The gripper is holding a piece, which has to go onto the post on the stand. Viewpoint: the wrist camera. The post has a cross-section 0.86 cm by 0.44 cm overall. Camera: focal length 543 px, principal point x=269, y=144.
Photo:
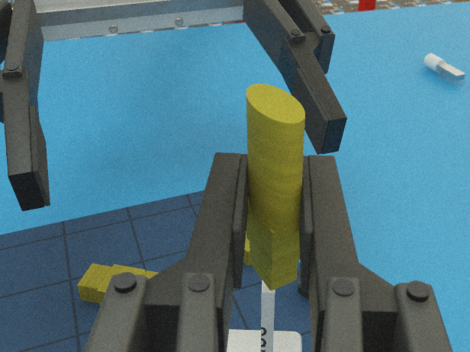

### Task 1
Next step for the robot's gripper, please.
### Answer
Swing the piece's tail end 2 degrees away from the viewer, pivoting on its bottom. Turn it 31 degrees clockwise, as seen from its tail end. Move the piece 1.4 mm to the left and 3.1 mm away from the viewer. Then push it straight on.
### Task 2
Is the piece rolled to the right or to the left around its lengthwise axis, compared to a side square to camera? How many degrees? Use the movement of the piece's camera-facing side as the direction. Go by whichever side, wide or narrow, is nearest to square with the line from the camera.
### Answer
30 degrees right
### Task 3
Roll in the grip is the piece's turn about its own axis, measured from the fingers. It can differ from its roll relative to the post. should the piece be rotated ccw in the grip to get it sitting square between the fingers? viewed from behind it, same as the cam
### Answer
no
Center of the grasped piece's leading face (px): x=273, y=271
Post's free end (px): x=268, y=282
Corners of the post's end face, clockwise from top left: x=262, y=273, x=275, y=273, x=274, y=292, x=261, y=292
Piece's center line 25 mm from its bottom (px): x=273, y=212
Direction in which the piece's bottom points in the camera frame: [0.00, 0.83, 0.56]
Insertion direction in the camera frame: [-0.02, 0.85, 0.53]
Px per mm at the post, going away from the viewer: 2.2
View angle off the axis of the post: 44 degrees
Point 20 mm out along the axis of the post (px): x=269, y=237
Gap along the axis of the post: 8.7 mm
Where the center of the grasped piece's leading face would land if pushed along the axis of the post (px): x=272, y=290
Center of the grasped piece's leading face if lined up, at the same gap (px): x=268, y=264
